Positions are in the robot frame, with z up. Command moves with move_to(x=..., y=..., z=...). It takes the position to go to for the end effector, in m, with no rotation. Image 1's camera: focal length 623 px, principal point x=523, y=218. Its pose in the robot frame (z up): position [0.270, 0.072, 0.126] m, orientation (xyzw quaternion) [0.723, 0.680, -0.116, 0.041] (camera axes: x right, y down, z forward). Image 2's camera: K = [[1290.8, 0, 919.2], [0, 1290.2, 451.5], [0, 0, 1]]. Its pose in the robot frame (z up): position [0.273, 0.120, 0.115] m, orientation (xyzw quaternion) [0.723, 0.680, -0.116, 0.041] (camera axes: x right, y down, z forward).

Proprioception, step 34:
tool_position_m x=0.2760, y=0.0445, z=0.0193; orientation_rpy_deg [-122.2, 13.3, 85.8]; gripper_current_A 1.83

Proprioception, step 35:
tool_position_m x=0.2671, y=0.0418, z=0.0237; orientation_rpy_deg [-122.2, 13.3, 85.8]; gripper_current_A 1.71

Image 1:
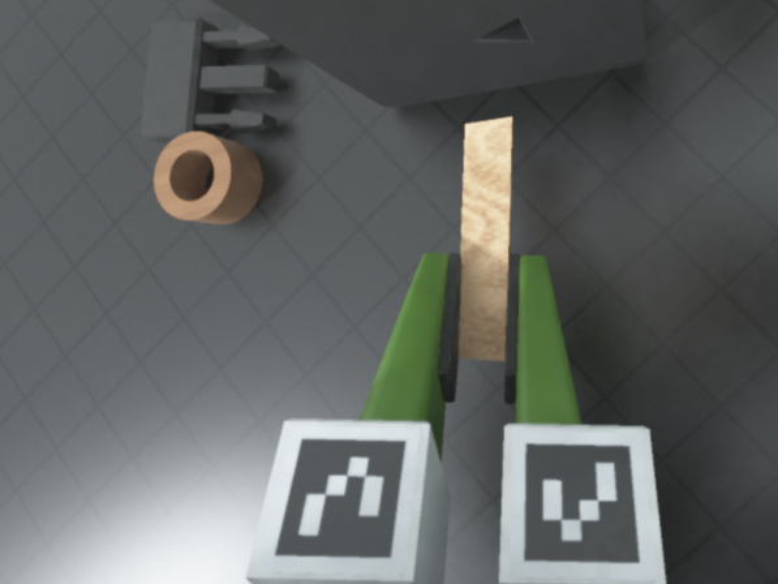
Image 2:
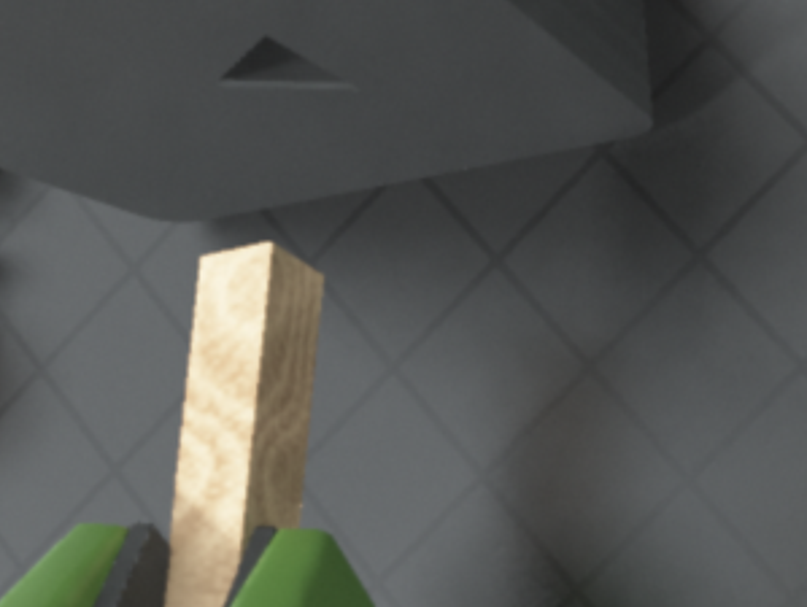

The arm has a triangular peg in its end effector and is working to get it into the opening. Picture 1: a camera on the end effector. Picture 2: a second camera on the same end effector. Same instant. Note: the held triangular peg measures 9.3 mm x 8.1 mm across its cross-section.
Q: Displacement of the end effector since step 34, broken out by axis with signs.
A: x=-0.0089, y=-0.0027, z=0.0044
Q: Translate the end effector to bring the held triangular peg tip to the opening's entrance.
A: move_to(x=0.2525, y=0.0454, z=0.0266)
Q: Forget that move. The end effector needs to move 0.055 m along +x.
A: move_to(x=0.3221, y=0.0418, z=0.0237)
